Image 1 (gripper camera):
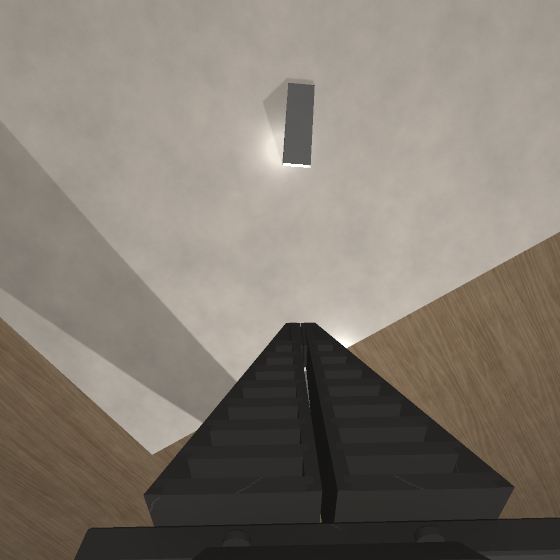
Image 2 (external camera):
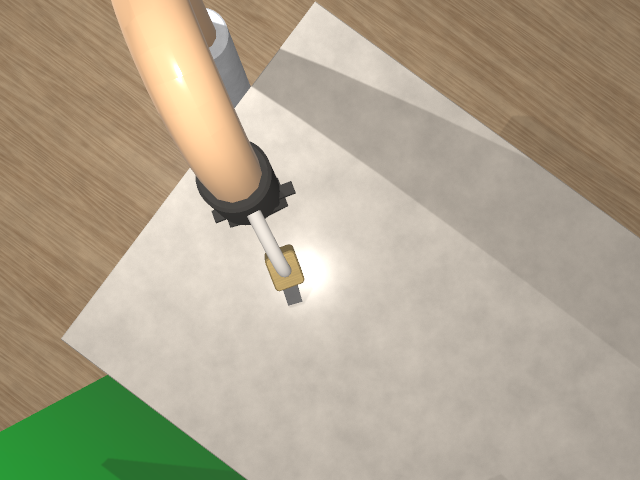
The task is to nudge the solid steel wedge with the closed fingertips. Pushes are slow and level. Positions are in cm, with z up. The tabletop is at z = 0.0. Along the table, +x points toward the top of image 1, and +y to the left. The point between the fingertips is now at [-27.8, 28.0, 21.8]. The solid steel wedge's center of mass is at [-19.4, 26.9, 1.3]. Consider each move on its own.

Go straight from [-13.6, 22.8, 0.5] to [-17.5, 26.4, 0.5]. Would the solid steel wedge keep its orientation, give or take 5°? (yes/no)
no

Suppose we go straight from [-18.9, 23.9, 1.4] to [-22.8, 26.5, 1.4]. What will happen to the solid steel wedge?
It slides, and turns clockwise by about 25° (seen from above).
